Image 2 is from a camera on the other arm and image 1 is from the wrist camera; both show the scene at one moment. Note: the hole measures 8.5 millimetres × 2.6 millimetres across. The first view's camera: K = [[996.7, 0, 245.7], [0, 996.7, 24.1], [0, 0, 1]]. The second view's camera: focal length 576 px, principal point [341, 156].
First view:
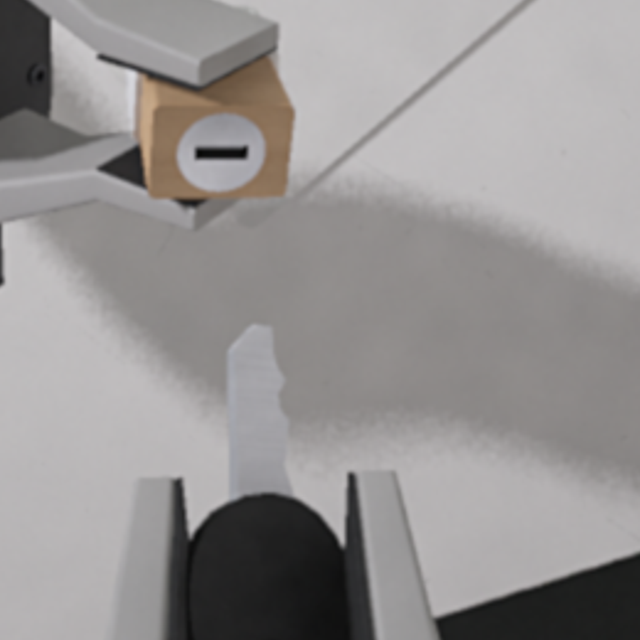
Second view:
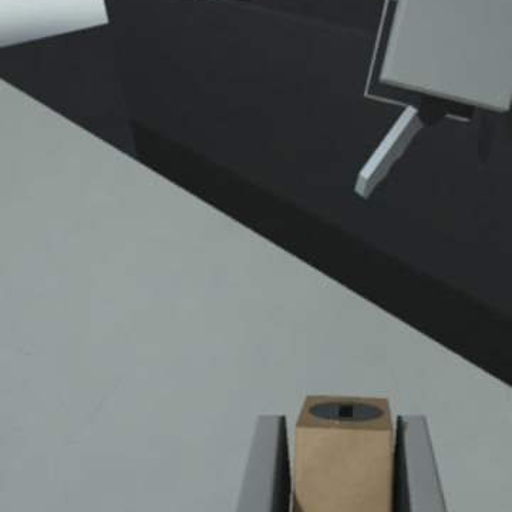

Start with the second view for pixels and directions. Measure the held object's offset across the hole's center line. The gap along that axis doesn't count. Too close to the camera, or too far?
Too close.
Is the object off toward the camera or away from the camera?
toward the camera
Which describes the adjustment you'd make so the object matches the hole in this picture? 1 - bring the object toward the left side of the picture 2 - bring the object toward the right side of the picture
1
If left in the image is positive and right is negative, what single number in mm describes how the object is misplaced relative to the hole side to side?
-2 mm
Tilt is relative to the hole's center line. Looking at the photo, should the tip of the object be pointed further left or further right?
It should be pointed further right.
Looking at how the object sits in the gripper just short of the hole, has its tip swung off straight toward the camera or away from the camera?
Its tip has swung 5° away from the camera.
